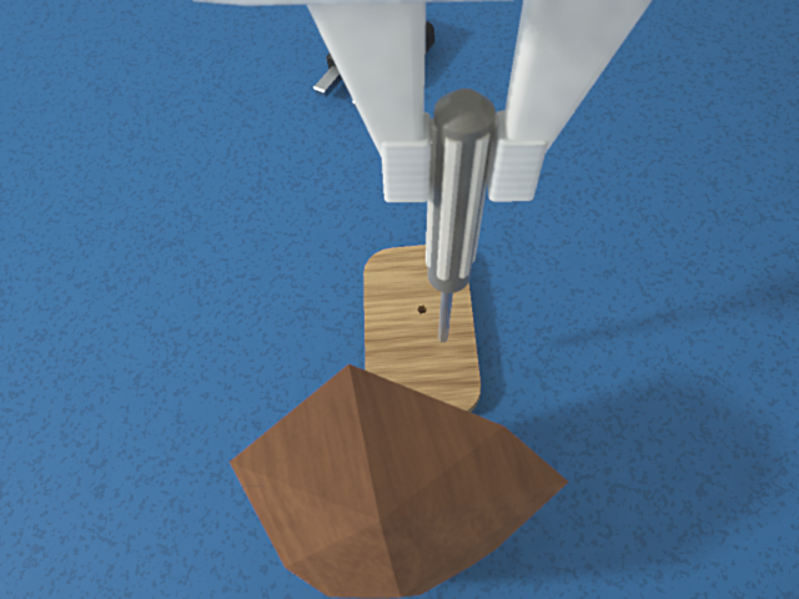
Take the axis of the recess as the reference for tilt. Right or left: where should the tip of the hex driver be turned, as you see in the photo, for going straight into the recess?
right
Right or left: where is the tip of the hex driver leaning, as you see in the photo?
left
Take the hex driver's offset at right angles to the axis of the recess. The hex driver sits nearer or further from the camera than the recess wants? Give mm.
Nearer, 22 mm.
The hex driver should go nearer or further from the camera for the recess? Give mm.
Further, 22 mm.
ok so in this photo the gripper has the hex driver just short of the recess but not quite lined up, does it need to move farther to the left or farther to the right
farther to the left
